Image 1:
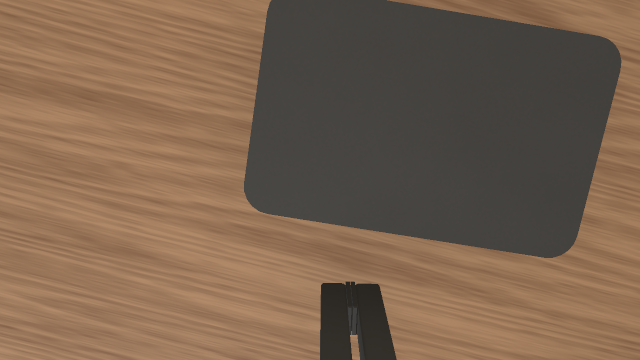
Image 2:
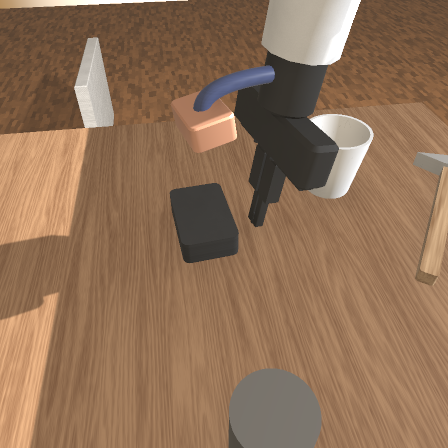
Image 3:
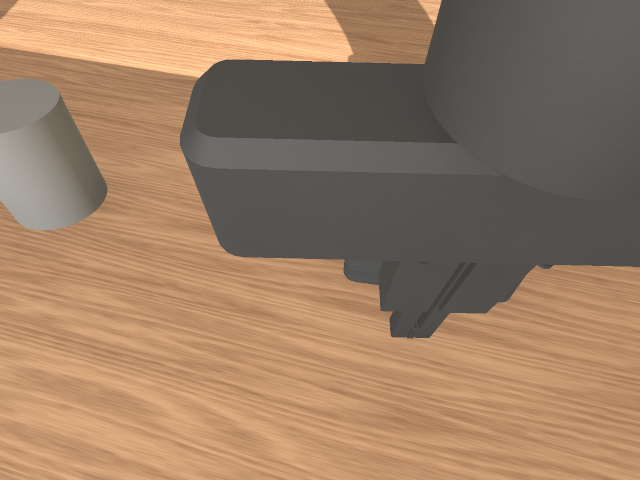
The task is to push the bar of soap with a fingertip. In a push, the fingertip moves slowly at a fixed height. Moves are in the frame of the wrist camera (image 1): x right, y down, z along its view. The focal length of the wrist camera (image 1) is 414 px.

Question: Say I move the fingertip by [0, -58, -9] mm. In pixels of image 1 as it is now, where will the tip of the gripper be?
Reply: [351, 117]

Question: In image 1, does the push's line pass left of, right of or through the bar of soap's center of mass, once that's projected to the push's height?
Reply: Left of it

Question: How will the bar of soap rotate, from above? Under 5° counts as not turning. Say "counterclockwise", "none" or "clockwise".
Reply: clockwise
